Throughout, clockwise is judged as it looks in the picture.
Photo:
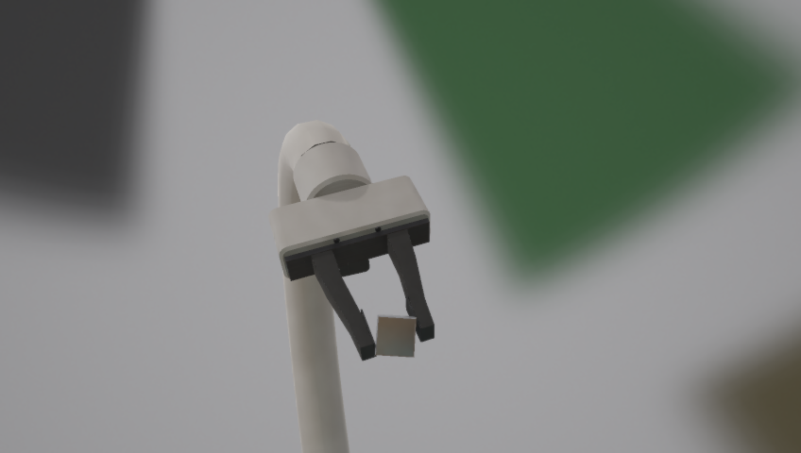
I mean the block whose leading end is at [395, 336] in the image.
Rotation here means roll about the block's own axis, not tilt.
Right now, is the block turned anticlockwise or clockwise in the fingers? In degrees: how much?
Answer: 20 degrees clockwise
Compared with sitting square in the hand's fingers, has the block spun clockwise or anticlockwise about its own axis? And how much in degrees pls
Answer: 20 degrees clockwise
